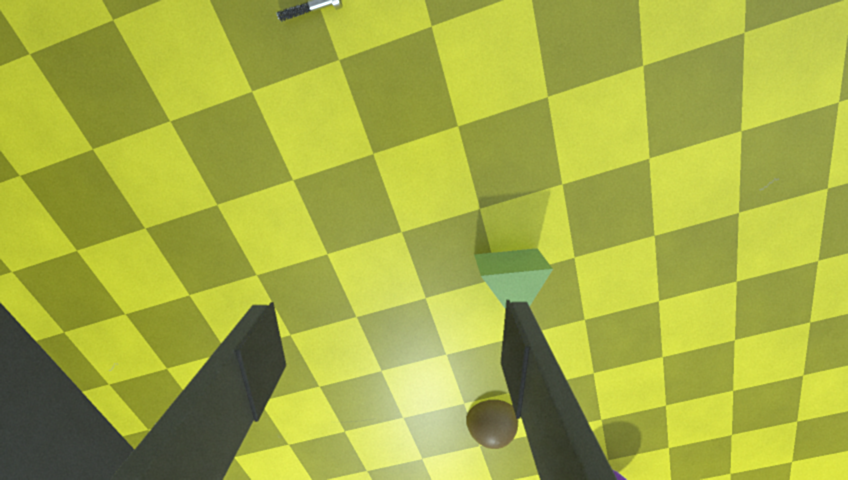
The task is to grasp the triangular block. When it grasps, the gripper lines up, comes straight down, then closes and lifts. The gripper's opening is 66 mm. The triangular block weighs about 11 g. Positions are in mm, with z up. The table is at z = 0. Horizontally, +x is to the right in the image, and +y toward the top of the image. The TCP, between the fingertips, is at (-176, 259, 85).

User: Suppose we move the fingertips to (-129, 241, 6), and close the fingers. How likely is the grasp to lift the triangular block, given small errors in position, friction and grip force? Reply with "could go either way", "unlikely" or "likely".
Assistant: likely

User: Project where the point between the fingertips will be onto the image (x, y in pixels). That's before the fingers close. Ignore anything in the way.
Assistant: (493, 267)
